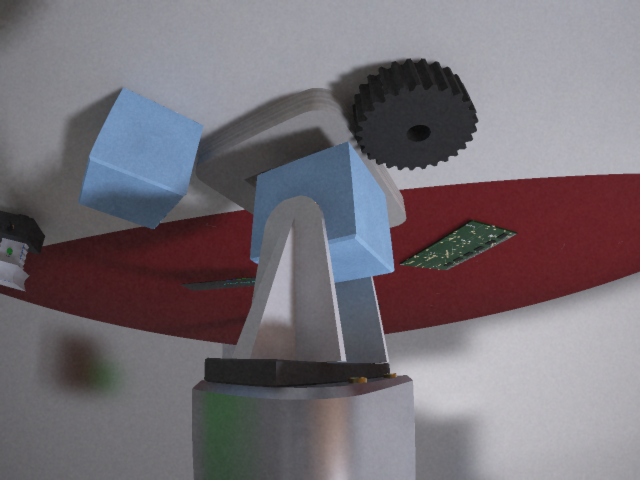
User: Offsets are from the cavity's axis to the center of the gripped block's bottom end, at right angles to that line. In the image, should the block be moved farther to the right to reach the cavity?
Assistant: No
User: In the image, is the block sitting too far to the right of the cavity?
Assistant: Yes
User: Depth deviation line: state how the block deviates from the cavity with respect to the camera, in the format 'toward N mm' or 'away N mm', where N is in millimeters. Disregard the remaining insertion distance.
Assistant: toward 17.4 mm
